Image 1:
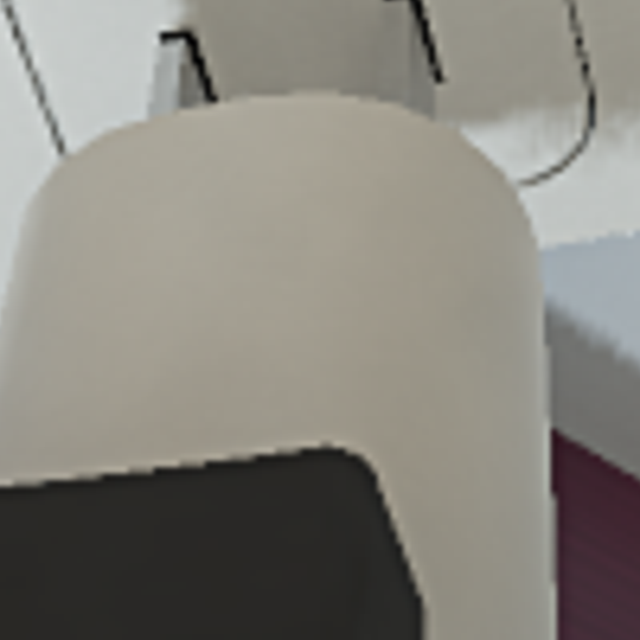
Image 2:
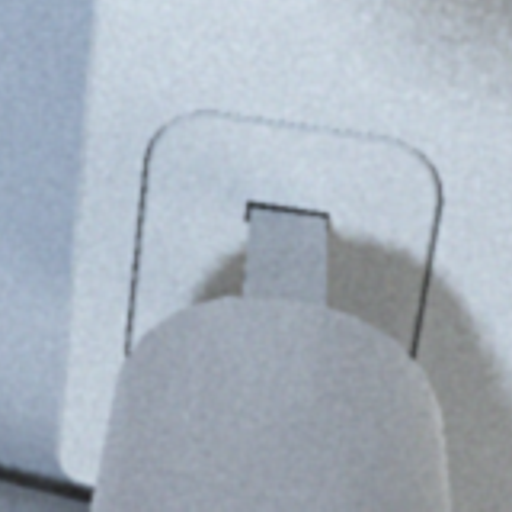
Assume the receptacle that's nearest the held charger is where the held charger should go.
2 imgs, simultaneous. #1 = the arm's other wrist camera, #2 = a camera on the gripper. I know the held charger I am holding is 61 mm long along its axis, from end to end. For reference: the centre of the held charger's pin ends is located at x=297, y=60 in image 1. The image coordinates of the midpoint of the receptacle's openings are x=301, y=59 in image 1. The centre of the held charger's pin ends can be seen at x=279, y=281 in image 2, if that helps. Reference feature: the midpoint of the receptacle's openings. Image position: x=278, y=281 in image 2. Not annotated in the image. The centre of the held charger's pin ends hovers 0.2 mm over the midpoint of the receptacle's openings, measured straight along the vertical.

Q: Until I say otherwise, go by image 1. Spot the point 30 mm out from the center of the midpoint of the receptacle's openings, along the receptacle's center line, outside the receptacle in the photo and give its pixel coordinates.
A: x=268, y=452

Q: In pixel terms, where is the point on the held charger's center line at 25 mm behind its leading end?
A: x=270, y=377

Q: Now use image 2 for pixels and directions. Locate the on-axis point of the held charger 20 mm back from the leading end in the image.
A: x=271, y=464

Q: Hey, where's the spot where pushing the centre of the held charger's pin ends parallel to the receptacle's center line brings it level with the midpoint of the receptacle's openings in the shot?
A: x=279, y=279

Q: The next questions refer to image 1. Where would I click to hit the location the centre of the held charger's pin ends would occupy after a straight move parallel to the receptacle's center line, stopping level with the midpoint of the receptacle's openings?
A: x=297, y=58

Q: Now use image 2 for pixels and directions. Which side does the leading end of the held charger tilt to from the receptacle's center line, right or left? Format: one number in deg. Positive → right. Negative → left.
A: 0.0

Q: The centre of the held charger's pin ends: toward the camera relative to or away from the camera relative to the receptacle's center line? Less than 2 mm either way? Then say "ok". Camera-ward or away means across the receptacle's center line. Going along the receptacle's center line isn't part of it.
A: ok
